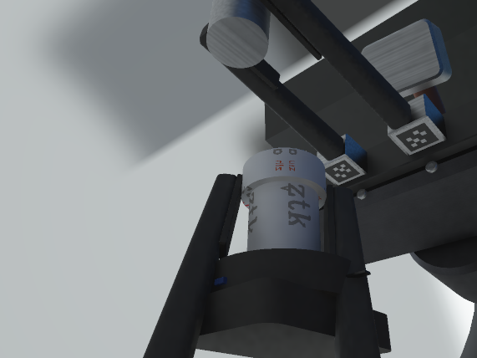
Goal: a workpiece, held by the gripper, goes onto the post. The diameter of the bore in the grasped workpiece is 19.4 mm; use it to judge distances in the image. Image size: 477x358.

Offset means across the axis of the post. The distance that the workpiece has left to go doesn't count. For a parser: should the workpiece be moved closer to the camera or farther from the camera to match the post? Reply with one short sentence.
It should be moved closer to the camera.
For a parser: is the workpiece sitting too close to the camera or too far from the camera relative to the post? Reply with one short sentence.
It is too far from the camera.
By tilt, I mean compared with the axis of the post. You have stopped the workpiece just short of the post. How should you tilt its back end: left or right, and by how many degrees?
Left, 2°
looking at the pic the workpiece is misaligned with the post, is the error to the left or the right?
to the right
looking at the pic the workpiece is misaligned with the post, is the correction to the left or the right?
to the left
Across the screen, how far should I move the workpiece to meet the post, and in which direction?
18.0 mm to the left
